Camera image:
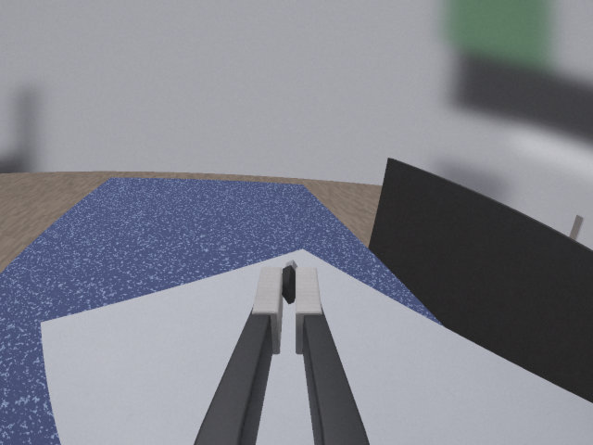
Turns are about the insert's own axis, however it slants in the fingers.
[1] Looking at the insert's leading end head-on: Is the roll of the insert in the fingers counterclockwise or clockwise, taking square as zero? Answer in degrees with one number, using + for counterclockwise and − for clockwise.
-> -29
